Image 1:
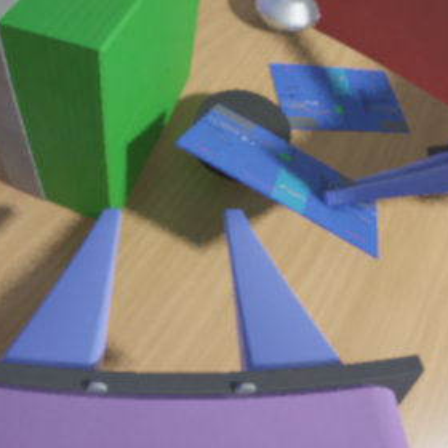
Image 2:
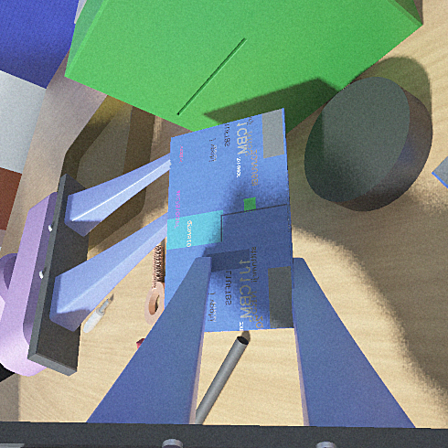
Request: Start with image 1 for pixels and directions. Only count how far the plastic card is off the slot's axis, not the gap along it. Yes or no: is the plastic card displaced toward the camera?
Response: No
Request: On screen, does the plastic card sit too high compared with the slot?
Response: No
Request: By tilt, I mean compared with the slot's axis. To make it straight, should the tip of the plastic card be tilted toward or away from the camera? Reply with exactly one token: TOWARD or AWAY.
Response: TOWARD
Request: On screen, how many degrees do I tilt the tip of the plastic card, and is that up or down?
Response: 10°, down
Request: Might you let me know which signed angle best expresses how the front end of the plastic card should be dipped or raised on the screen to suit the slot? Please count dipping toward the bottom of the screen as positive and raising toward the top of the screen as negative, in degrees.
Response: +10°
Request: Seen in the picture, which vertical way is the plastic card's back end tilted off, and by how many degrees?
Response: Down, 10°
